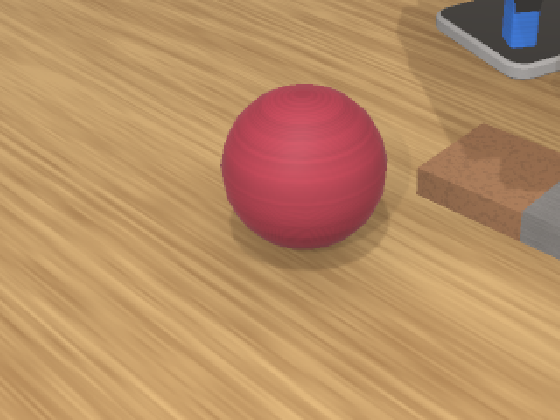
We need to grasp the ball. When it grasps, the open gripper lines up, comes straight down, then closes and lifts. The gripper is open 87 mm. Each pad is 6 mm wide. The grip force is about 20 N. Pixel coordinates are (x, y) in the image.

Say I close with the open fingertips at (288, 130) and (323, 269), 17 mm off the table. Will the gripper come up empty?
No.
